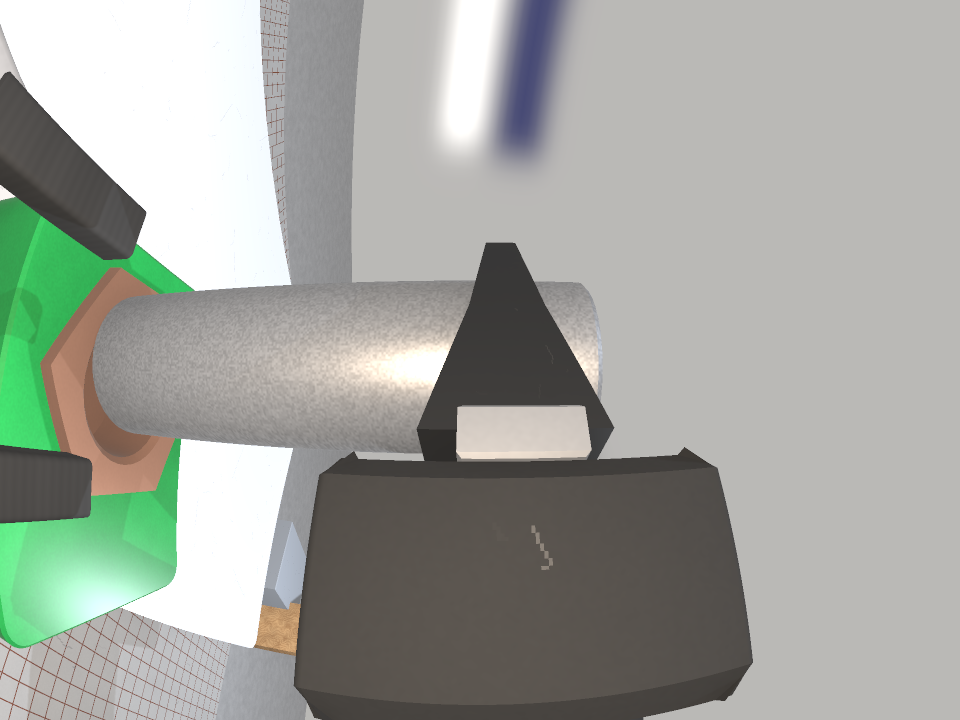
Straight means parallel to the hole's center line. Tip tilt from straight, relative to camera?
5.9° away from the camera.

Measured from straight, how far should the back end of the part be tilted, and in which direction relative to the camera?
5.9°, away from the camera

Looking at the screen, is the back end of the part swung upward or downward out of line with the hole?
upward

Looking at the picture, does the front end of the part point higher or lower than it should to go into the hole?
lower

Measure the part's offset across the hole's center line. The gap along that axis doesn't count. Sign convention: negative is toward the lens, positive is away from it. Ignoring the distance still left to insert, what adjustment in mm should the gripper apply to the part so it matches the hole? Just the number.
1.6

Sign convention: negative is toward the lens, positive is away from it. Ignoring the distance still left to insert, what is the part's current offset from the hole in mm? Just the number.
-1.6

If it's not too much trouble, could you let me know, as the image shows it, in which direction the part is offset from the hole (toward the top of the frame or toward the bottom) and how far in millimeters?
Toward the top of the frame, 7.4 mm
